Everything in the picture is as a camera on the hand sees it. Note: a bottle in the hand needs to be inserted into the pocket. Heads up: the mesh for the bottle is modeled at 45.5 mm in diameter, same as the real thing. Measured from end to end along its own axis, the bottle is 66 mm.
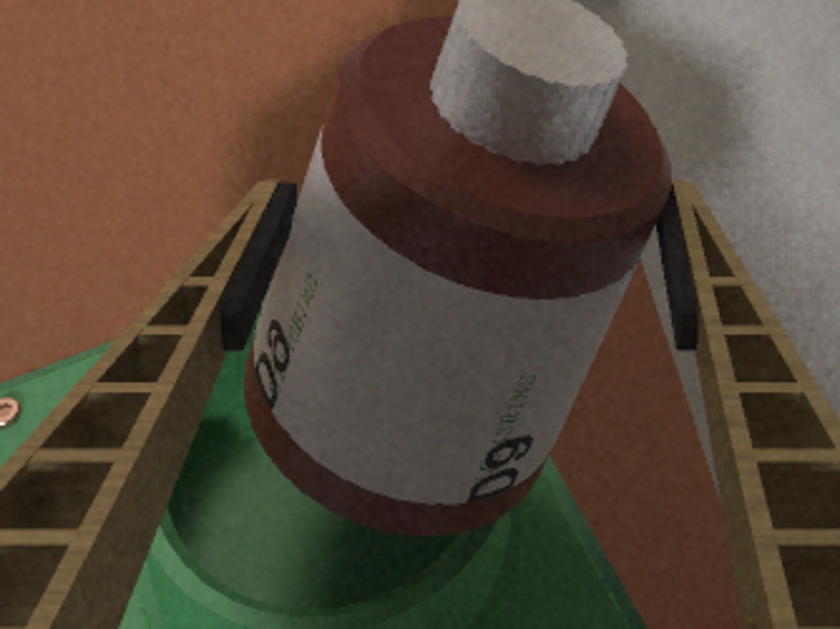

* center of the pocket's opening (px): x=328, y=435
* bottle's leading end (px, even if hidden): x=396, y=406
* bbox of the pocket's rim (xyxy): [162, 297, 489, 602]
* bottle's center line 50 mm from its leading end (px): x=503, y=133
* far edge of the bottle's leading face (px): x=384, y=302
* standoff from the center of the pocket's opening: 7 mm
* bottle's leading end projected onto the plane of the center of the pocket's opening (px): x=395, y=433

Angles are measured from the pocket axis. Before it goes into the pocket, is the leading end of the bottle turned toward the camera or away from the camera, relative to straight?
toward

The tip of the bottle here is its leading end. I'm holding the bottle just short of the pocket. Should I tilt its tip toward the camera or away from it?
Away from the camera.

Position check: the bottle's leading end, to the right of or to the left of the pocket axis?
right

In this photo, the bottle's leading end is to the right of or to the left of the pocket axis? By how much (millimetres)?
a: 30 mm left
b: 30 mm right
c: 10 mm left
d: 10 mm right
d

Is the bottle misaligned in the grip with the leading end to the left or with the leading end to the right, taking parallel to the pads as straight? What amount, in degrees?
left, 19 deg

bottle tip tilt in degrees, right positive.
-16

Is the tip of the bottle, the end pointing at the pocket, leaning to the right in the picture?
No
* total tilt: 19 deg
